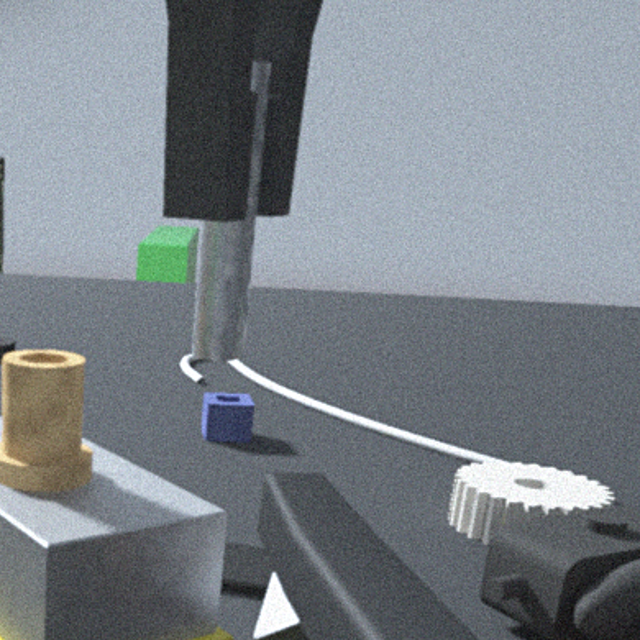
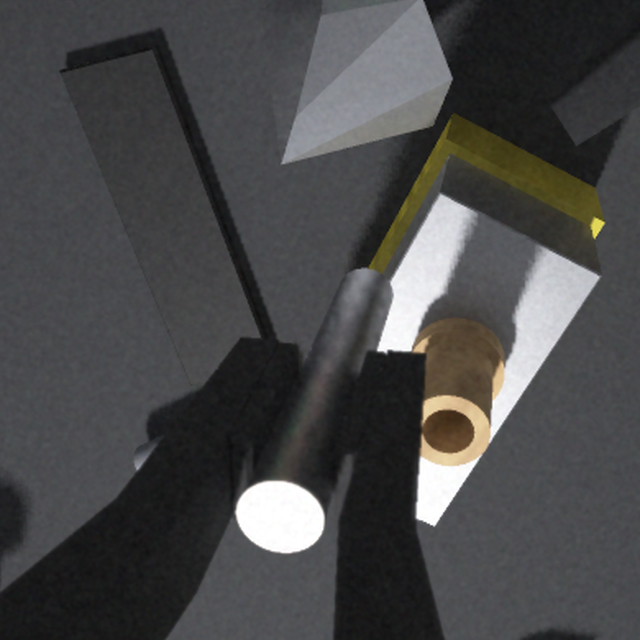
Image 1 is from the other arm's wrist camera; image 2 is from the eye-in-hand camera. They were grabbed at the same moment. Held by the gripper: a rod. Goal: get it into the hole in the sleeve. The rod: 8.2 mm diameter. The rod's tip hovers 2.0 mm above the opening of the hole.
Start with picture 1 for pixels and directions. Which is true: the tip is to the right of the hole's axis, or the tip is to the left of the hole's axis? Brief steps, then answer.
Tip at [217, 355], hole at [43, 358]
Gap along the axis ≈ 2.0 mm
Pushed straight in, it lands at [216, 368]
Its miss has a component of 172.6 px to the right
Scale that way ≈ 6.16 px/mm
Offset = 172.6 / 6.16 = 28.0 mm
Final answer: right
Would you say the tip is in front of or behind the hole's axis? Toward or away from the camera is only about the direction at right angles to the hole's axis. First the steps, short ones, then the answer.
Picture 1: tip at [217, 355], hole at [43, 358]
Picture 2: tip at [366, 293], hole at [448, 431]
Let g be the gap along the axis, d the offset away from picture 1's camera, and s the offset to the right in picture 1
s ≈ 28.0 mm
In picture 1 it looks 1.2 mm out along the axis: 0.98 g + 0.21 d - 0.02 s = 1.2
In picture 2 it looks -14.7 mm across the axis (right is positive): -0.82 d - 0.57 s = -14.7
Solving: g = 2.1 mm, d = -1.5 mm
Final answer: in front
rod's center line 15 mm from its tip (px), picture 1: [225, 260]
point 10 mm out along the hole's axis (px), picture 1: [45, 297]
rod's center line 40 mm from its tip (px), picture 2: [289, 492]
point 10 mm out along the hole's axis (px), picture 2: [442, 476]
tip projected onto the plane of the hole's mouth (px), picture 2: [368, 286]
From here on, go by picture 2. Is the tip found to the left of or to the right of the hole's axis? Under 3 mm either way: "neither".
left
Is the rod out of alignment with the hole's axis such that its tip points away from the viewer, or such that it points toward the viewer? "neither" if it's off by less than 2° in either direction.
neither
